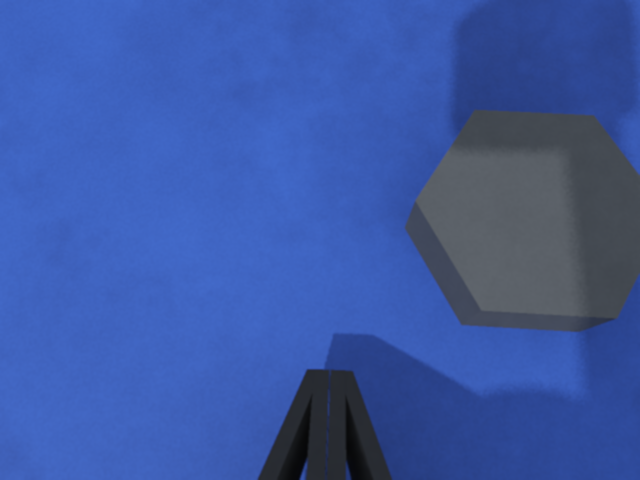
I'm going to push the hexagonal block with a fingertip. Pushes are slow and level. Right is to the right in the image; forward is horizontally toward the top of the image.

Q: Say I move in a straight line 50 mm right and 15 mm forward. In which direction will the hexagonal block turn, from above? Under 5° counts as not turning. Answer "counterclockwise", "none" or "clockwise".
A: counterclockwise

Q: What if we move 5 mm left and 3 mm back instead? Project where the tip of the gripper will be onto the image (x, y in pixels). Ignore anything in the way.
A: [302, 407]

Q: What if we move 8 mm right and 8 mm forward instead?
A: [368, 353]

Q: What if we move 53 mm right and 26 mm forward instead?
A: [574, 266]
